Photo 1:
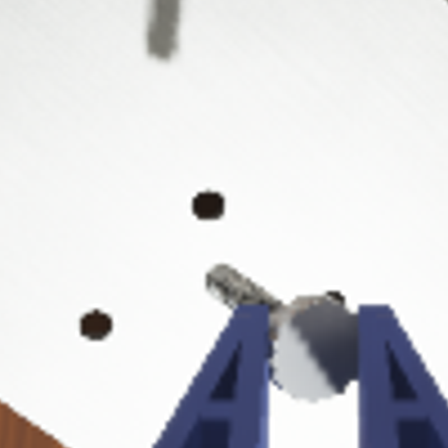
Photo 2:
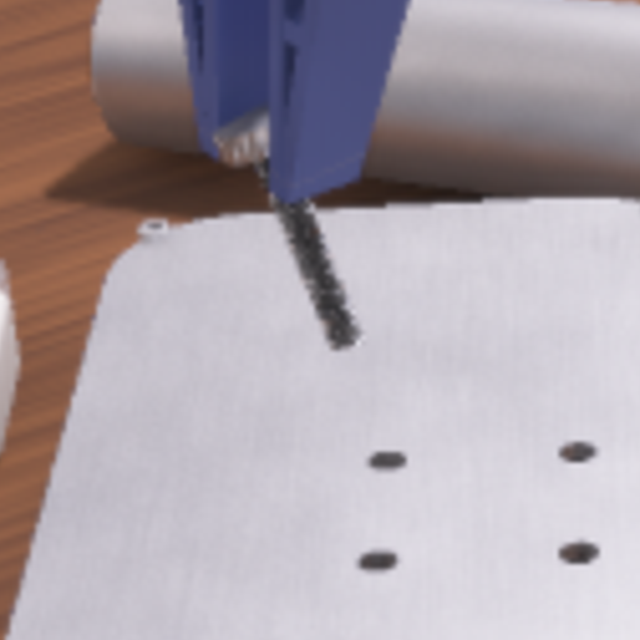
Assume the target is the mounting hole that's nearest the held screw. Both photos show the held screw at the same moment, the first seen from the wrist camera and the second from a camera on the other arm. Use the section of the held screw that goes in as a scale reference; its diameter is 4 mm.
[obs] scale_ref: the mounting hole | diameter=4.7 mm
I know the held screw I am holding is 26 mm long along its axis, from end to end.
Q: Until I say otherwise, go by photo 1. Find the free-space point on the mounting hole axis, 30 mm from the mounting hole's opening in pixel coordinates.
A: (227, 304)
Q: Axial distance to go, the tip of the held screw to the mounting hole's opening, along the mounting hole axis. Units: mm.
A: 27.9 mm
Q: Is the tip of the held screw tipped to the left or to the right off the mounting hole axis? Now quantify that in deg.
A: left, 18°
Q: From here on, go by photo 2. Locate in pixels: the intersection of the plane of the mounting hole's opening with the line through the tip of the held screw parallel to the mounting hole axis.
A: (368, 570)
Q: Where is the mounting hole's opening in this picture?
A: (377, 561)
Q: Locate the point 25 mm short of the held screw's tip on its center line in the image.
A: (258, 123)
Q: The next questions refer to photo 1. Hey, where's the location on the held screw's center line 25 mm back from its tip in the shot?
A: (318, 351)
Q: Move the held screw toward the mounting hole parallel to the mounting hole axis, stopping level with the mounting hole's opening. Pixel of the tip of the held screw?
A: (202, 191)
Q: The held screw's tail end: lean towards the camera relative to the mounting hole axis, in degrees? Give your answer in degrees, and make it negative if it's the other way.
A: 5
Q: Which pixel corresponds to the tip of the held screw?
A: (219, 280)
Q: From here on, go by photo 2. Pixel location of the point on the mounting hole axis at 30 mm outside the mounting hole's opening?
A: (356, 317)
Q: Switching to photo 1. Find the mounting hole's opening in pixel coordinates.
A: (209, 206)
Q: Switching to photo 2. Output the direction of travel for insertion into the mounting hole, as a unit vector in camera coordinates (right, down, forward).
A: [0.08, 0.80, 0.60]
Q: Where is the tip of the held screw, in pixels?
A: (347, 344)
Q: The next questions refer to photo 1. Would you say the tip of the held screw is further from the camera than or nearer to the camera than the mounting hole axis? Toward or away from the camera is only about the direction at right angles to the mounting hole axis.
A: nearer
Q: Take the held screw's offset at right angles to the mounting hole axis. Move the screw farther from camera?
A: Yes
